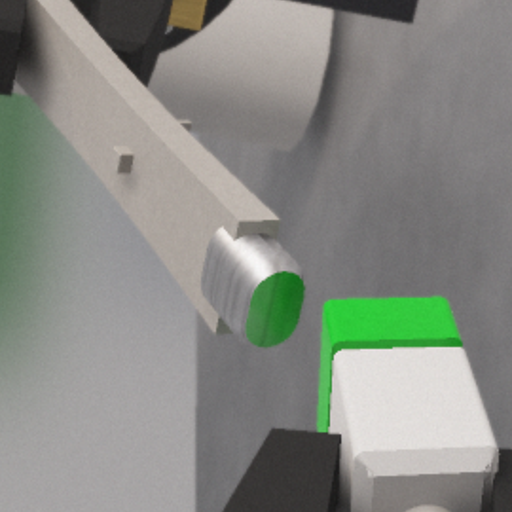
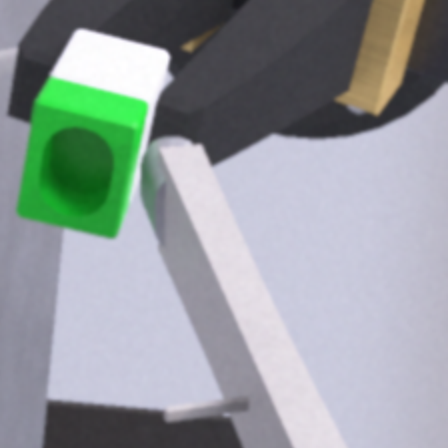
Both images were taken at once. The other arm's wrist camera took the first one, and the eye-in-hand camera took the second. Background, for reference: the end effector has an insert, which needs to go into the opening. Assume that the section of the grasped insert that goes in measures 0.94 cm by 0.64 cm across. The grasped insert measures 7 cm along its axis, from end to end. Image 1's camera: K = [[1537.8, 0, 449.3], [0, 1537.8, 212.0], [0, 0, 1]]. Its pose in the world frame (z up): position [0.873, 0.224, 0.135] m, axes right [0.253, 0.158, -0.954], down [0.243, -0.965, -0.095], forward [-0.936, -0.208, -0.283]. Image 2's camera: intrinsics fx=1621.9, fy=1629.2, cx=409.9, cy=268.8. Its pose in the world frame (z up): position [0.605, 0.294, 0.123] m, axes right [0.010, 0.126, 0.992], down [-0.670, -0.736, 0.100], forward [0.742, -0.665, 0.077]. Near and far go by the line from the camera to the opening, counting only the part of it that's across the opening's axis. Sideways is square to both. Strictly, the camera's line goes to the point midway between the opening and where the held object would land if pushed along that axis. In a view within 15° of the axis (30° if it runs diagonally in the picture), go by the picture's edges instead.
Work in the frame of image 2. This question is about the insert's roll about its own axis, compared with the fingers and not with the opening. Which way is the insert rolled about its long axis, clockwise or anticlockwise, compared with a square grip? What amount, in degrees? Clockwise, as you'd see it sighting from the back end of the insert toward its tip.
0°
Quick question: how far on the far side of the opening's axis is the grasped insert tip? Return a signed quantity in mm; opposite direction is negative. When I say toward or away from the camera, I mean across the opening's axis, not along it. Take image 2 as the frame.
-5.7
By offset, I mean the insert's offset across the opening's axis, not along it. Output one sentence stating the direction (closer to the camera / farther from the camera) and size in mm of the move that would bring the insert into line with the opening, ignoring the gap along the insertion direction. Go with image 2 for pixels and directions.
Move it 5.7 mm farther from the camera.
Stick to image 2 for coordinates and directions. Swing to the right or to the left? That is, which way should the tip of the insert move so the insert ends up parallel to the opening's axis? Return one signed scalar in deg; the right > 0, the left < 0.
20
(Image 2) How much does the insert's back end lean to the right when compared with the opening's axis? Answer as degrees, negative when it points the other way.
20
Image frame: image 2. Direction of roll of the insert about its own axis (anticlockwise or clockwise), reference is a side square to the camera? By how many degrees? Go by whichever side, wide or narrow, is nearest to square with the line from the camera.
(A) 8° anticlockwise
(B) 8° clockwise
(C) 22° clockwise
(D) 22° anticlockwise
C
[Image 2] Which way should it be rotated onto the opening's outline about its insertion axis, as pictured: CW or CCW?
CW
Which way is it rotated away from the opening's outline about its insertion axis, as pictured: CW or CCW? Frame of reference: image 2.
CCW
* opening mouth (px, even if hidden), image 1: [381, 363]
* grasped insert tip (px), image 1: [275, 309]
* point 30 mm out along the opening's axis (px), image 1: [343, 209]
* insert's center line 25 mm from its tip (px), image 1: [172, 191]
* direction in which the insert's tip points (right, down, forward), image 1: [0.51, 0.44, -0.74]
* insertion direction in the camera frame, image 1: [0.18, 0.47, -0.86]
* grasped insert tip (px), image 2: [167, 170]
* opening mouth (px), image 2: [76, 172]
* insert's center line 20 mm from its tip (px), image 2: [210, 267]
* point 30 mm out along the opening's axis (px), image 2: [14, 306]
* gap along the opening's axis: 2.9 mm
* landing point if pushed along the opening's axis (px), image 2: [170, 159]
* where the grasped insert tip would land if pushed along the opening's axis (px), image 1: [277, 327]
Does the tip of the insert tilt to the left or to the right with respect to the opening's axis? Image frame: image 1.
right
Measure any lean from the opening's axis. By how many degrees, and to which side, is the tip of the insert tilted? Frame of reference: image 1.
20° to the right
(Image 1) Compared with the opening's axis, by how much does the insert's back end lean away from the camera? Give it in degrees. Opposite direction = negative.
-5
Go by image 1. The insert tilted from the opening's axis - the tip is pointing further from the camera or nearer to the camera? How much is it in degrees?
5° further
